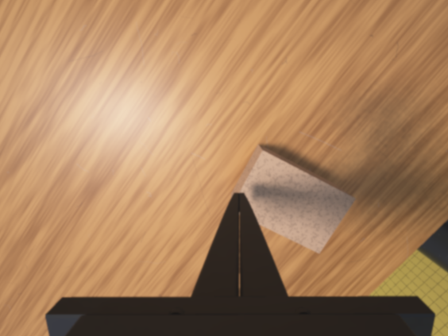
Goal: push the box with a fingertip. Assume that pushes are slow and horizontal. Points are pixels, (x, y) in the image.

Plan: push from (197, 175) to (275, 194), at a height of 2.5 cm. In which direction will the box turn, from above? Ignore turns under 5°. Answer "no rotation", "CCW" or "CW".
no rotation
